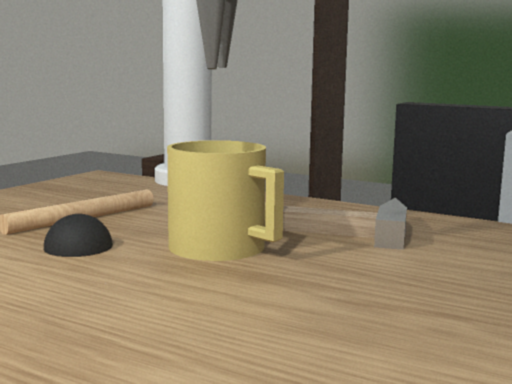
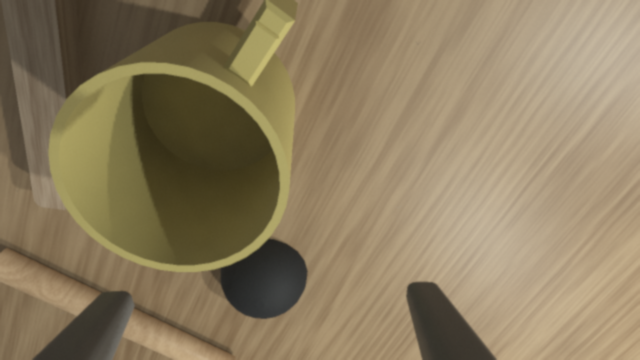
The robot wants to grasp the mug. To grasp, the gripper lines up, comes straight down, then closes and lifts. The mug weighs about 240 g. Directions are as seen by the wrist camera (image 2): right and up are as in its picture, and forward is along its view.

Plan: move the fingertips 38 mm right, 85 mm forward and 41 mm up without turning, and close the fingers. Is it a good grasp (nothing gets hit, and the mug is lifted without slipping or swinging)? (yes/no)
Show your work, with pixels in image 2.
Open fingertips: [310, 146] and [454, 142]
Their height above the table: 65 mm
Way in: a finger hits the mug at [288, 179].
Answer: no

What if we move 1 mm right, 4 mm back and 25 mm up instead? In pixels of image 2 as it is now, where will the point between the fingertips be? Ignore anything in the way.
[273, 185]

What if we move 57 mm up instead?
[270, 42]

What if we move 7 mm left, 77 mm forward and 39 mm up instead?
[275, 146]

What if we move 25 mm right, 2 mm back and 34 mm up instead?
[385, 145]
